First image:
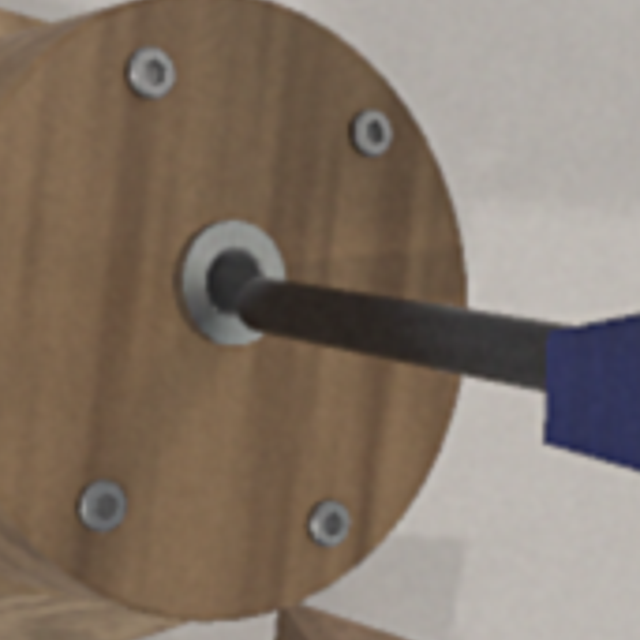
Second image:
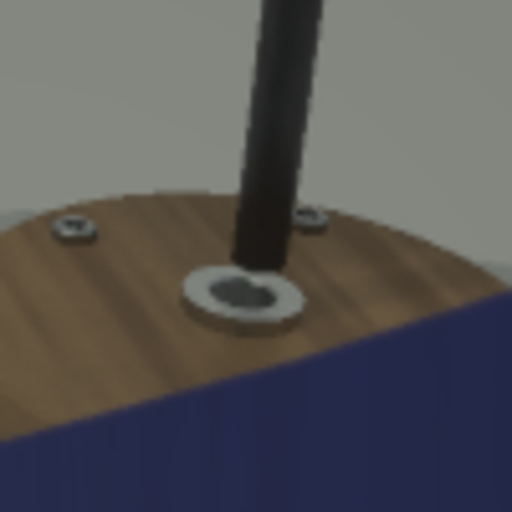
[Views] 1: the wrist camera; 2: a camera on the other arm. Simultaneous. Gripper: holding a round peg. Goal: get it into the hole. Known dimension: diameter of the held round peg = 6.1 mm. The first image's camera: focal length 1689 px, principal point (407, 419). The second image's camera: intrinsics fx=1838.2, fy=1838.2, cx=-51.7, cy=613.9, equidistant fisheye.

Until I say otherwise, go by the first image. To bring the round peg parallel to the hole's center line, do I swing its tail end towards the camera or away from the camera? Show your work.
If it were straight, the round peg would be seen about 35° from end-on
It's seen about 31° from end-on
Its tail end leans 35 - 31 = 4° towards the camera, so its leading end points away from the camera
=> away

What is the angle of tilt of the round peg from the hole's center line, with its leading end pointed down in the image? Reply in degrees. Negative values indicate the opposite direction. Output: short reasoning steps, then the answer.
Leading end at (261, 304)
30 mm back along its center line: (424, 334)
If it were straight, that would be at (445, 302)
The difference has a component of 31.5 px down in the image
At about 10.67 px/mm, that's 31.5 / 10.67 = 3.0 mm
Its tail end leans asin(3.0 / 30) = 6° that way, so its leading end points up in the image
=> -6

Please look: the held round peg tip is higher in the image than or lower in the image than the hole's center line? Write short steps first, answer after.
Leading end at (261, 304), hole at (235, 283)
Gap along the axis ≈ 5.2 mm
Pushed straight in, it lands at (233, 305)
Its miss has a component of 22.1 px down in the image
Scale that way ≈ 9.1 px/mm
Offset = 22.1 / 9.1 = 2.4 mm
=> lower
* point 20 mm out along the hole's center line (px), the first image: (347, 279)
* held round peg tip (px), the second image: (258, 259)
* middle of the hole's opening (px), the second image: (243, 292)
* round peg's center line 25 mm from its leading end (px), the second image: (286, 53)
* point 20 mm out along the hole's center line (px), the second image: (267, 124)
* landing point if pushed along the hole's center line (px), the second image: (252, 302)

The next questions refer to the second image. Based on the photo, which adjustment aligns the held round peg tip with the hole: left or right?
left

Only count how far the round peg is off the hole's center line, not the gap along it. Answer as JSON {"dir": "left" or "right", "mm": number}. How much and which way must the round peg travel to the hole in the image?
{"dir": "left", "mm": 1.1}
